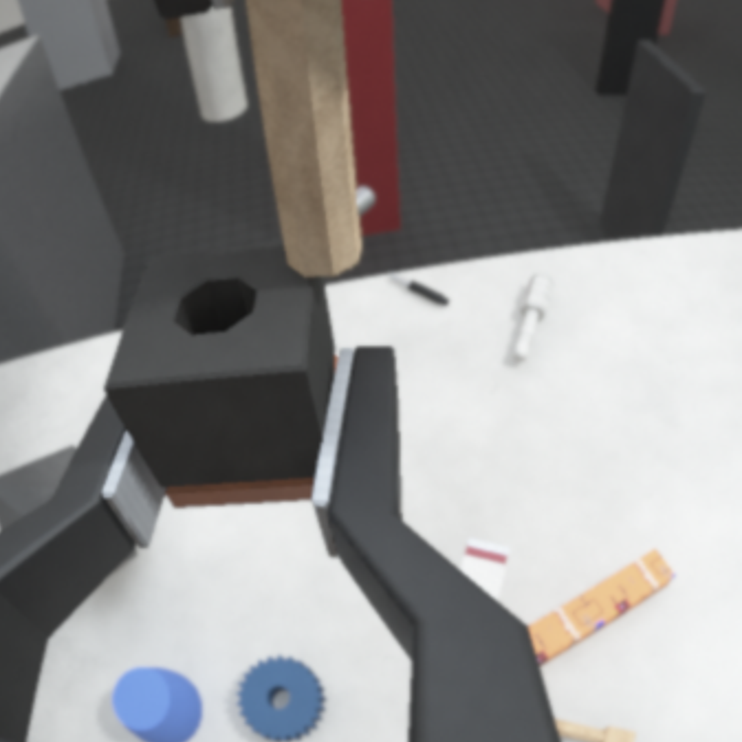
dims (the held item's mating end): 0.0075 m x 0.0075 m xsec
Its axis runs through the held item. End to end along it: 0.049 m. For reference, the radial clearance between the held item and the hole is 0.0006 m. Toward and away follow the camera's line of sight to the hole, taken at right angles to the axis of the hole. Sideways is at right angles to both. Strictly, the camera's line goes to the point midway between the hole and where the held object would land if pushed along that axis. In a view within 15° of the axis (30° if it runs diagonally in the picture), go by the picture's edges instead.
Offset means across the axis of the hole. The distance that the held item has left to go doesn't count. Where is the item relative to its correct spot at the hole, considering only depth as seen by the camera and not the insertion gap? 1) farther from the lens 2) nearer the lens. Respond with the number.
1

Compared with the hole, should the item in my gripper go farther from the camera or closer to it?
It should go closer to the camera.

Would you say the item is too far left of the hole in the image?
No

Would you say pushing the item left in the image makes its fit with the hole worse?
No

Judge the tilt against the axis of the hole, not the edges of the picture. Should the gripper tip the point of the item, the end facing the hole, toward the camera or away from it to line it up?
Away from it
